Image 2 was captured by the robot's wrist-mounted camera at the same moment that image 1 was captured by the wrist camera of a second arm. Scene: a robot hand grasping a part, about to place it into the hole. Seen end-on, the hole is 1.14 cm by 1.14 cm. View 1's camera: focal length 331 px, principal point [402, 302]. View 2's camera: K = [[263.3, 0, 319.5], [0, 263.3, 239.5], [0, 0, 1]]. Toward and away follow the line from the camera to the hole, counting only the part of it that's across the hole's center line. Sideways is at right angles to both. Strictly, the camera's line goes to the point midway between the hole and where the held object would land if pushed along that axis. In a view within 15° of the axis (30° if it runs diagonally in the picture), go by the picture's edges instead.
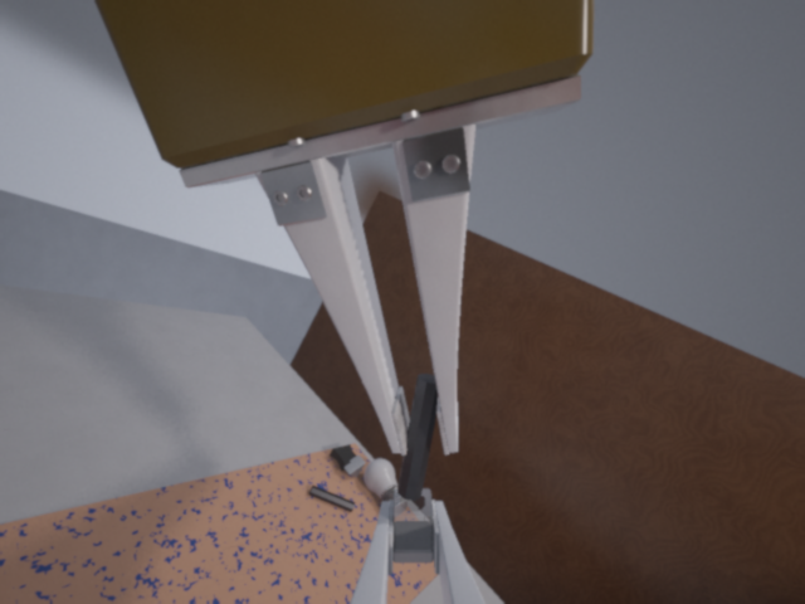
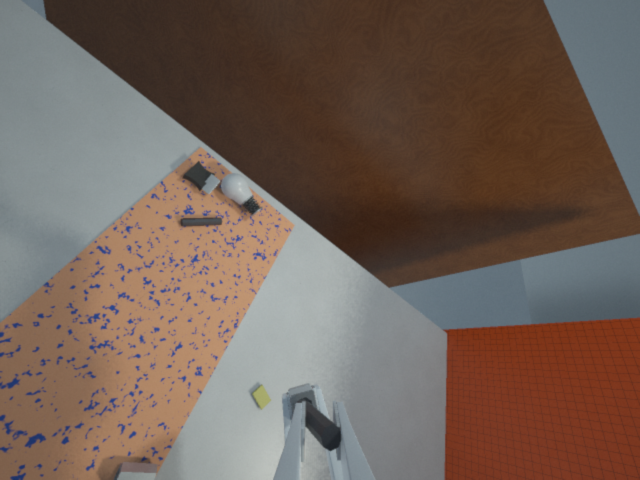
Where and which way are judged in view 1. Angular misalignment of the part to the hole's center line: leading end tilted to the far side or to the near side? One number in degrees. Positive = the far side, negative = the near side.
-0.5

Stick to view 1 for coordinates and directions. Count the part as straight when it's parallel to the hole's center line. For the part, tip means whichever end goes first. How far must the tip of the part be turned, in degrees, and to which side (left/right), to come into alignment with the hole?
9.5 degrees, right

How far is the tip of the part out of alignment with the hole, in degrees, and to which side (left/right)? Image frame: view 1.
9.5 degrees, left
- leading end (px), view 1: [409, 491]
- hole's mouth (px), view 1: [412, 501]
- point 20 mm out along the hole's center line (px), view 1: [413, 461]
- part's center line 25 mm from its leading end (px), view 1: [418, 442]
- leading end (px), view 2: [302, 408]
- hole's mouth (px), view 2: [304, 407]
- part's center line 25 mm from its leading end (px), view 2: [313, 419]
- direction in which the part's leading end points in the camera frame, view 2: [-0.33, 0.31, 0.89]
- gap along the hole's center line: 4.4 mm
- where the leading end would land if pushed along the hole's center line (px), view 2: [301, 406]
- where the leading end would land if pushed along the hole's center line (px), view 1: [409, 500]

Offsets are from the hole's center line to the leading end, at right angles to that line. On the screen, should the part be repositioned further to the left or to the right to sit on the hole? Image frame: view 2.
It should be repositioned further to the right.

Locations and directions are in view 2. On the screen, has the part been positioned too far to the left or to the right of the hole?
It has been positioned too far to the left.
